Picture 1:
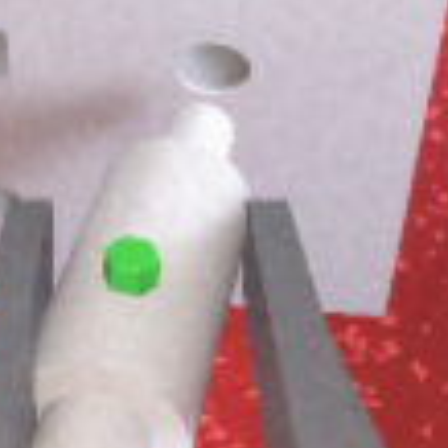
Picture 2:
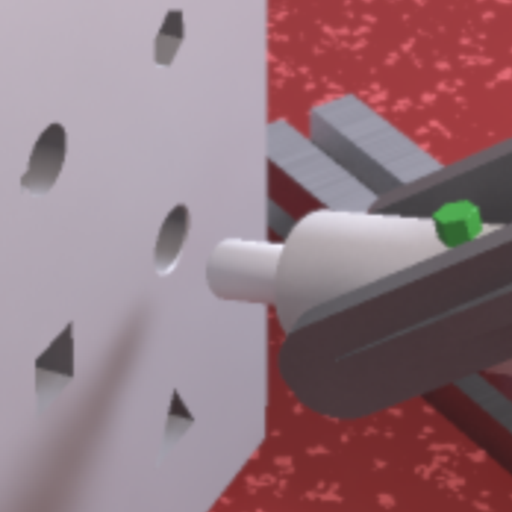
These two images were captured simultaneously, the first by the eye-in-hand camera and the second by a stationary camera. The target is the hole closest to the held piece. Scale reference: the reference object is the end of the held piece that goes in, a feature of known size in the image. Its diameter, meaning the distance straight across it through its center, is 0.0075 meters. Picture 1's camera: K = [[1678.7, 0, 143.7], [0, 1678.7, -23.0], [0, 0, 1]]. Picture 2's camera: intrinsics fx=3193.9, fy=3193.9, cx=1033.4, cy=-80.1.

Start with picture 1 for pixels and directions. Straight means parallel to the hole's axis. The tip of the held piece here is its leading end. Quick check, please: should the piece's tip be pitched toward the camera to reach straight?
Yes
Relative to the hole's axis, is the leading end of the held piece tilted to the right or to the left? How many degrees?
Right, 9°
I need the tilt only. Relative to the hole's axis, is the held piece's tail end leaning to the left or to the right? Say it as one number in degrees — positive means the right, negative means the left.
-9
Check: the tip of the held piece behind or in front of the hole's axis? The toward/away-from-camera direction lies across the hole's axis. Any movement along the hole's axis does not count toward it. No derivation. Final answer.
Behind
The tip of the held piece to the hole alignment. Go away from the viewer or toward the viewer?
Toward
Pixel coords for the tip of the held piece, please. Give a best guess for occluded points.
[202, 128]
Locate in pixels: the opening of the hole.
[212, 69]
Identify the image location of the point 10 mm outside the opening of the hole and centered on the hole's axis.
[207, 135]
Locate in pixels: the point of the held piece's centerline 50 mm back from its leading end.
[95, 435]
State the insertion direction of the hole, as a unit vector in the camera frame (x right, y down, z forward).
[0.08, -0.72, 0.69]
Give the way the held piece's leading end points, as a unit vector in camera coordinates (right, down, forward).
[0.22, -0.49, 0.84]
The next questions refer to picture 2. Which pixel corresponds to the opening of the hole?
[172, 239]
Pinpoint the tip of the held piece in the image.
[224, 269]
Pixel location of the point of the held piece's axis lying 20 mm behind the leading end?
[355, 283]
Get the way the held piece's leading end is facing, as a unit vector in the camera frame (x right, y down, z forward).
[-0.91, -0.04, 0.42]
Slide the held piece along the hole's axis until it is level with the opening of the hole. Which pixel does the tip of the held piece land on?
[169, 254]
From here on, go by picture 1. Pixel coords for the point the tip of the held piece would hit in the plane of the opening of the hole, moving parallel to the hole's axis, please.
[205, 78]
